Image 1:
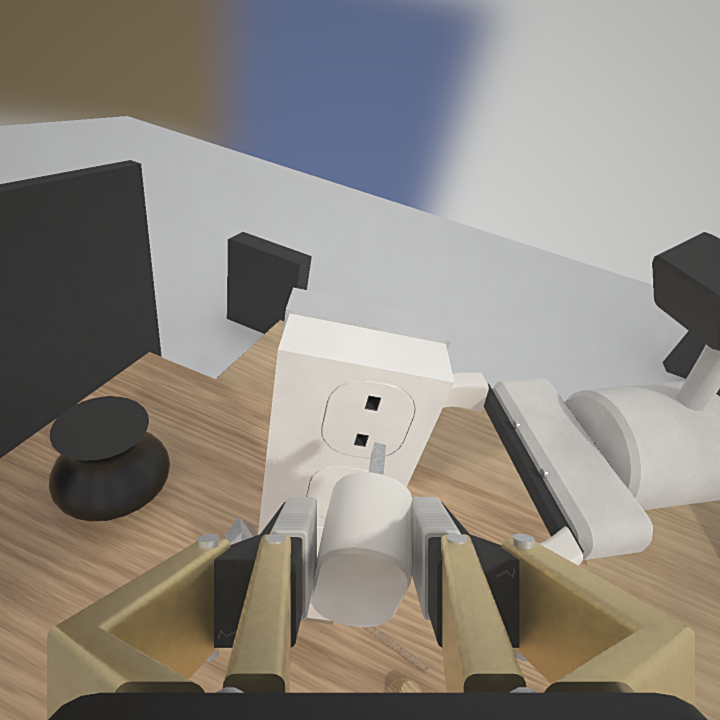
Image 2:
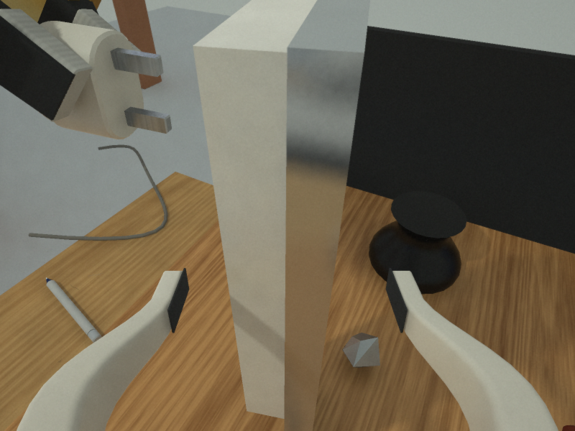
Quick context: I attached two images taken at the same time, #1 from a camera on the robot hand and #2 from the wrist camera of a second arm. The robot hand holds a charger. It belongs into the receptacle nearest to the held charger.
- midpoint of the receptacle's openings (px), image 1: (366, 422)
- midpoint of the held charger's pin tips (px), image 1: (371, 469)
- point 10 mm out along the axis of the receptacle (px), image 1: (366, 440)
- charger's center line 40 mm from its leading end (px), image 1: (359, 578)
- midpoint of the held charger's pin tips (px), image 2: (164, 96)
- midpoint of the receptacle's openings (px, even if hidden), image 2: (233, 106)
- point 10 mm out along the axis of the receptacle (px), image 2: (207, 104)
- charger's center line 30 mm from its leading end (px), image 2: (93, 83)
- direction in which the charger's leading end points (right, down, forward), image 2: [0.96, 0.22, -0.17]
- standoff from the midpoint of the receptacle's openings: 25 mm
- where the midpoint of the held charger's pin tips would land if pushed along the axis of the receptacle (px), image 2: (231, 102)
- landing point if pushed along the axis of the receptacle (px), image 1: (372, 419)

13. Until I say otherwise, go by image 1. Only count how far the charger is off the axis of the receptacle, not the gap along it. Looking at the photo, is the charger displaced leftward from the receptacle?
No

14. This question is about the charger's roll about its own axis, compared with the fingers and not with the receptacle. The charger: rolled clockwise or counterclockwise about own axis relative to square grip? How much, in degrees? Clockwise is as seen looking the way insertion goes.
clockwise, 11°

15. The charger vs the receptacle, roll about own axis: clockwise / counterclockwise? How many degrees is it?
counterclockwise, 1°

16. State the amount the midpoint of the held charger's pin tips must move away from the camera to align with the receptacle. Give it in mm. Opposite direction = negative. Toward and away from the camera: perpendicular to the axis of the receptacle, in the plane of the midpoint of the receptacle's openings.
2

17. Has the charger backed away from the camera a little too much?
No

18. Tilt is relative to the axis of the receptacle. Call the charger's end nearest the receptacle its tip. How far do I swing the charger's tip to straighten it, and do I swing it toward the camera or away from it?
4°, toward the camera

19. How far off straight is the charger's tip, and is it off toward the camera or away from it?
4°, away from the camera

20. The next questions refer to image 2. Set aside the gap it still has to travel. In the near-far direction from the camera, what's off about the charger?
It's too near the camera.

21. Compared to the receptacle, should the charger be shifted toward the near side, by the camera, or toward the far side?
Toward the far side, 3 mm.
